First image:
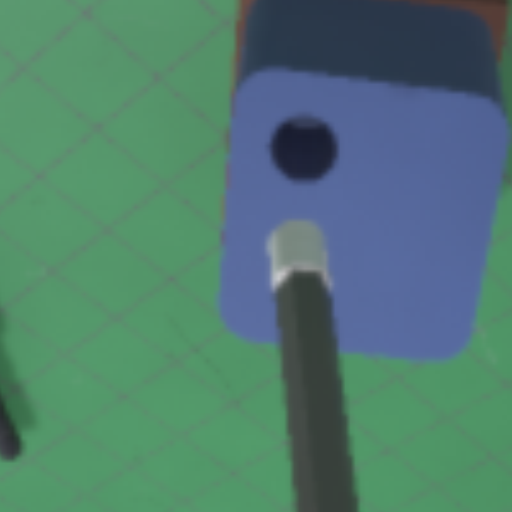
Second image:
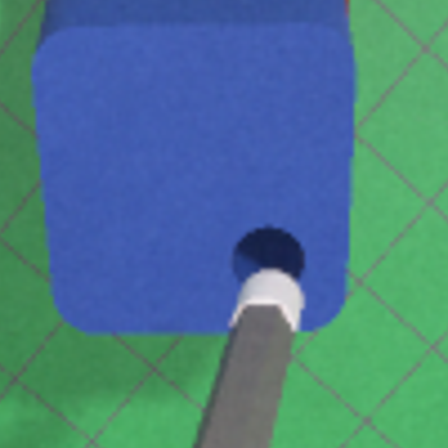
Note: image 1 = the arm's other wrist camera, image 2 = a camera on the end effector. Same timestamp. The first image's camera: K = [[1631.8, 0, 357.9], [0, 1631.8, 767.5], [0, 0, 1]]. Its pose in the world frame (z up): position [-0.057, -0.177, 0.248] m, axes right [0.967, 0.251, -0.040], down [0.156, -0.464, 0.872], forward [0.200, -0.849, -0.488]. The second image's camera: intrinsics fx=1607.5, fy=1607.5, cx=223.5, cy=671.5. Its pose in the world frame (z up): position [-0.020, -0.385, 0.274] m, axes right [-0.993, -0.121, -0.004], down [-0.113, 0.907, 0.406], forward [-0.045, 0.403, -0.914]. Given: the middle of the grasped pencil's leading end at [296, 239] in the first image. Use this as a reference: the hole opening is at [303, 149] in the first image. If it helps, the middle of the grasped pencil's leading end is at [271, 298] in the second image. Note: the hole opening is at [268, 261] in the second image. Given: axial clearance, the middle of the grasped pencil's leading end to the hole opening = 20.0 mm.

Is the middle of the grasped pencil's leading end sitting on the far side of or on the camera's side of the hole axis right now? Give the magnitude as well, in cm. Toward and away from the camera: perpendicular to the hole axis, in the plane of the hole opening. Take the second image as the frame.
0.53 cm to the camera's side
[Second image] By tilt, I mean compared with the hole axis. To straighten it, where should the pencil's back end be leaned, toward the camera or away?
It should be leaned away from the camera.
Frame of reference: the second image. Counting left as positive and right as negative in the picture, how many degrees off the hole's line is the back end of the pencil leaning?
6°
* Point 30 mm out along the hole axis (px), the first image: [298, 234]
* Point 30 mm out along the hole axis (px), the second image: [272, 375]
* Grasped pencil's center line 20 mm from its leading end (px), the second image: [256, 355]
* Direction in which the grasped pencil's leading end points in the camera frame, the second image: [0.12, -0.53, 0.84]
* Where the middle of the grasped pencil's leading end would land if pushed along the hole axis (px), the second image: [268, 226]
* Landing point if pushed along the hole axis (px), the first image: [300, 182]
